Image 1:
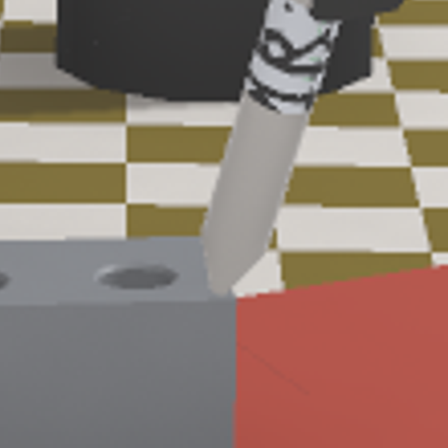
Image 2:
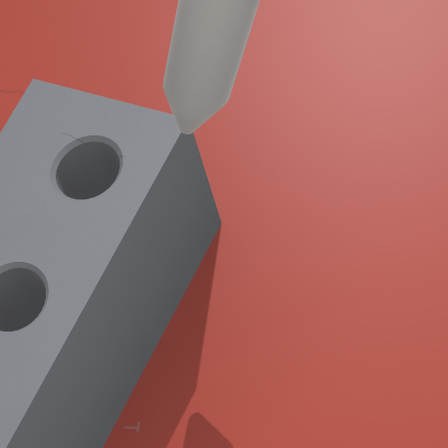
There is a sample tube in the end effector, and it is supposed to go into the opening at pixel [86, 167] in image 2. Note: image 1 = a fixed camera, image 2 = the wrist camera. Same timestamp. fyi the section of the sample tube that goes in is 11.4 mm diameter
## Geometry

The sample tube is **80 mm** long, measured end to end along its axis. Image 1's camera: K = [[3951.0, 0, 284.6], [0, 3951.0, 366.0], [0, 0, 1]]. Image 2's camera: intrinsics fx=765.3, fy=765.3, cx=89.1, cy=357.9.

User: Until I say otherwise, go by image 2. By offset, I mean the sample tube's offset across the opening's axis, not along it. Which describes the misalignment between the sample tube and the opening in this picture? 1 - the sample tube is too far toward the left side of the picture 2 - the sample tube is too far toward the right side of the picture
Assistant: 2
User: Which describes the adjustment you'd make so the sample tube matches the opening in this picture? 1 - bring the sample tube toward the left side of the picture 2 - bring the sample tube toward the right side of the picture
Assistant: 1
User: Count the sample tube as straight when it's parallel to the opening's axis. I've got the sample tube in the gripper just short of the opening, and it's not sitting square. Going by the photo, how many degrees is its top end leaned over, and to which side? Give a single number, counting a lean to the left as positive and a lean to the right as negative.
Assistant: -20.1°
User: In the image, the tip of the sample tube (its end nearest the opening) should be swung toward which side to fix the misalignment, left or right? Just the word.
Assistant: right
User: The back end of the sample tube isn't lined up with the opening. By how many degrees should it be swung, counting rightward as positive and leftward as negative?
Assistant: -20.1°
